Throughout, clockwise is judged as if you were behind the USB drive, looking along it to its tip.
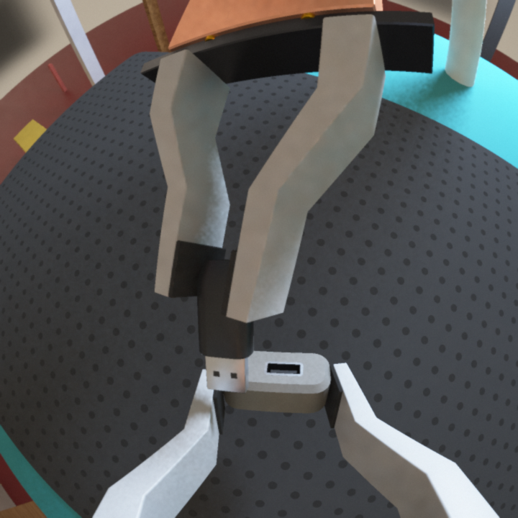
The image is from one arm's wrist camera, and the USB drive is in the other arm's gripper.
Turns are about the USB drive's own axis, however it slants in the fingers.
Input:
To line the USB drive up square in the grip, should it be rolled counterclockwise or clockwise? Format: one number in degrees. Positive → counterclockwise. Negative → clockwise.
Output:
-18

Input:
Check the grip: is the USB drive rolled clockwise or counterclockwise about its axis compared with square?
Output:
Counterclockwise

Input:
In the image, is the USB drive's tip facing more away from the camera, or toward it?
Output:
Away
